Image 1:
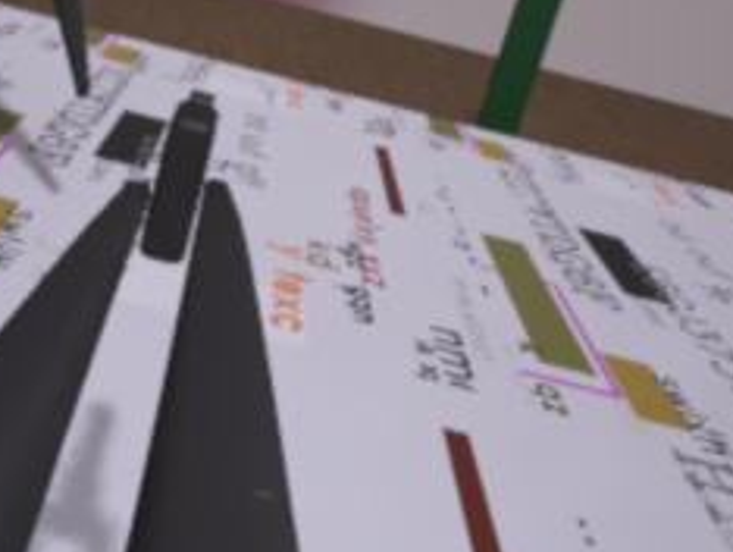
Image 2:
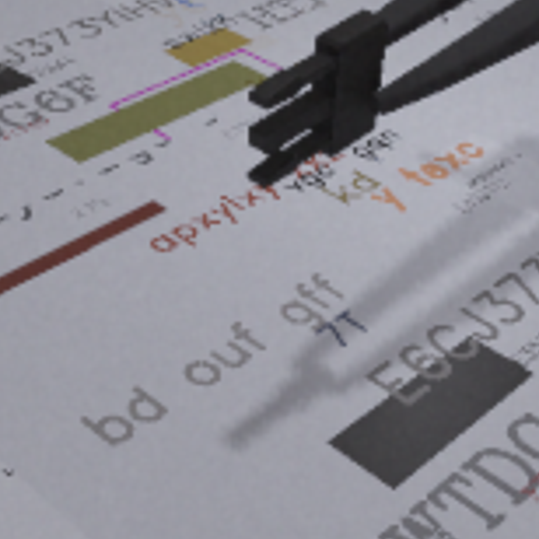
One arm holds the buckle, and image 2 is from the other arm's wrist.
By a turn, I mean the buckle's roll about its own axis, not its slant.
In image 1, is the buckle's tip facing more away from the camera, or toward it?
away

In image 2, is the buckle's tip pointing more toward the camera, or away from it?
toward

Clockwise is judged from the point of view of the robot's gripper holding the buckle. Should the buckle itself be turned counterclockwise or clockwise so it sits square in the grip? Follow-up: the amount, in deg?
counterclockwise, 15 degrees
